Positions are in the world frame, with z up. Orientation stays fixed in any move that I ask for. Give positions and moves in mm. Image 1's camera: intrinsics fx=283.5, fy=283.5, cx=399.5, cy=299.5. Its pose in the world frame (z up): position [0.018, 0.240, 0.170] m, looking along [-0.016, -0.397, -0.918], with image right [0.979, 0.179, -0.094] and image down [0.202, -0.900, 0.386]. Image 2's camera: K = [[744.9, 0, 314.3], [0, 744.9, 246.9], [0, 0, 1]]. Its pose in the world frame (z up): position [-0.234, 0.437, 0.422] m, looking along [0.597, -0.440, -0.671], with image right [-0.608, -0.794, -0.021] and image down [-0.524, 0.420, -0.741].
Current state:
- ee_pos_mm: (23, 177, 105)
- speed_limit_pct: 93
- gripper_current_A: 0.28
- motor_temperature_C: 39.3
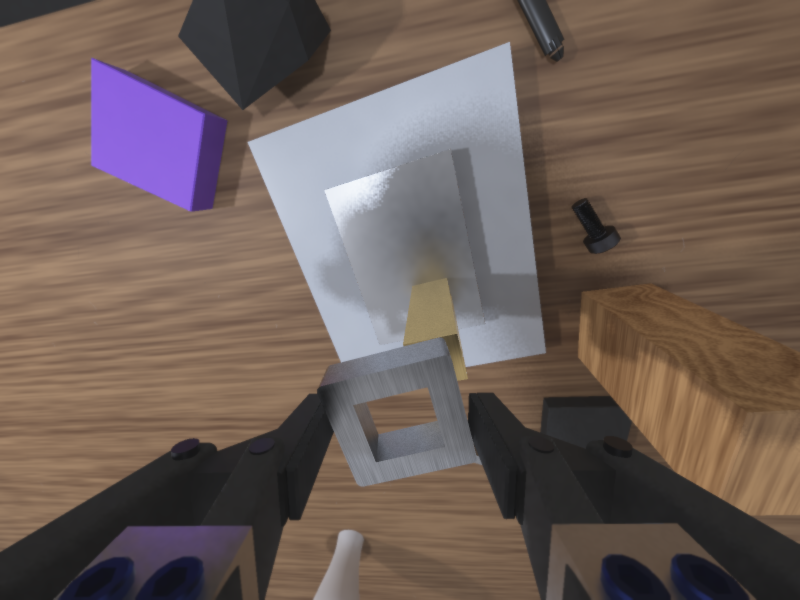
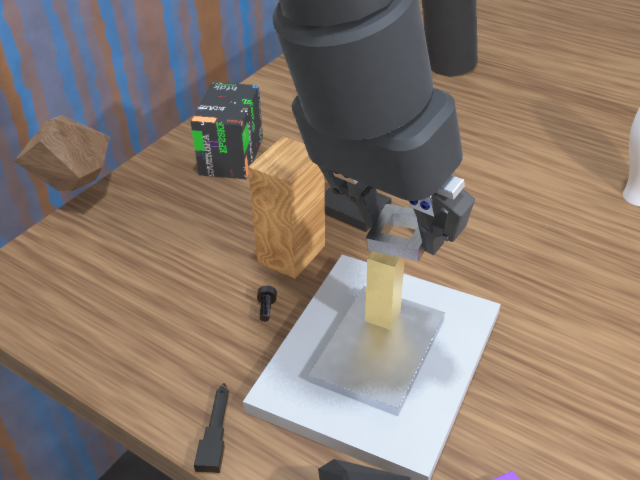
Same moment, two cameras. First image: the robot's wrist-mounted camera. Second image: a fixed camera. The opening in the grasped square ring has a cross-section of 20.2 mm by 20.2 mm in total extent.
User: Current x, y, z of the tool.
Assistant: (23, 177, 105)
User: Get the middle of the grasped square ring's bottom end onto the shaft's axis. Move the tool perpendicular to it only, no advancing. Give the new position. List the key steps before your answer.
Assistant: Now at (23, 177, 105)
Move by (11, 3, 0)
x: 23 + 11 = 34
y: 177 + 3 = 180
z: 105 + 0 = 105
Answer: (34, 180, 105)
